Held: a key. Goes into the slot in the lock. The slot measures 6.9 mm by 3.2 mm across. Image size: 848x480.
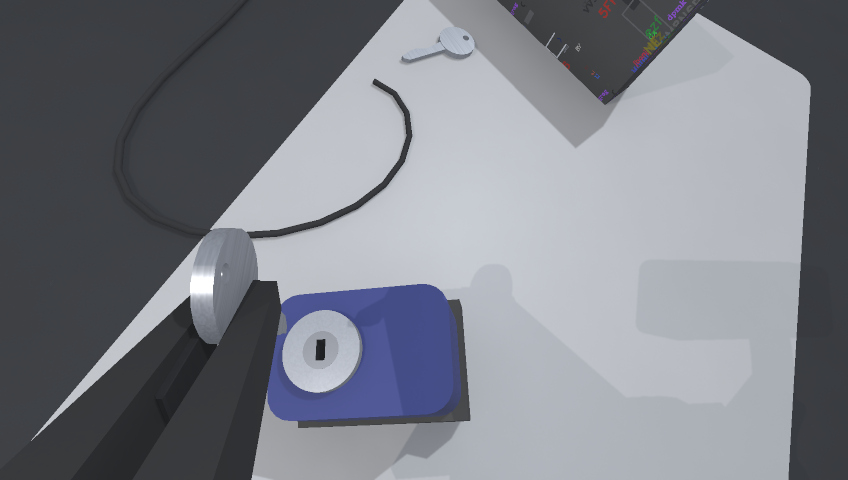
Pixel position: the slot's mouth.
(320, 349)
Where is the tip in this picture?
(281, 330)
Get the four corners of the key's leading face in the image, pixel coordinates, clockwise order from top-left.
(276, 326), (287, 326), (286, 333), (275, 333)
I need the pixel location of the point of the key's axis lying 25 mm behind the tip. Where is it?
(252, 305)
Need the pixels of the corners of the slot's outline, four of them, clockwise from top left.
(316, 339), (325, 339), (324, 360), (315, 360)
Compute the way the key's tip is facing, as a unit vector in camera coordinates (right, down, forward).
[-0.03, 0.40, 0.91]
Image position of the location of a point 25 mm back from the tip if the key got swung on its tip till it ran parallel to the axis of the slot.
(231, 307)
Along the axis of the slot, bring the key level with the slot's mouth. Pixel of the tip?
(320, 347)
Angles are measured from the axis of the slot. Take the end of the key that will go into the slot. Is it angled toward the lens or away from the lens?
Away from the lens
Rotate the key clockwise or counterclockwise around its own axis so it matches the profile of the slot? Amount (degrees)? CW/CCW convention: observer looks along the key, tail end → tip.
2 degrees counterclockwise
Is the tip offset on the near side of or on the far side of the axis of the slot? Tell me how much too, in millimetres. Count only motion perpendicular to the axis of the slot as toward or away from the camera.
0.3 mm to the far side
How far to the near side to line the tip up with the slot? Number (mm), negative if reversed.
0.3
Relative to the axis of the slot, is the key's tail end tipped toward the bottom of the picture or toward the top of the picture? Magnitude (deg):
5 degrees up
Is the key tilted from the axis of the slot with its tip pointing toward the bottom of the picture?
yes
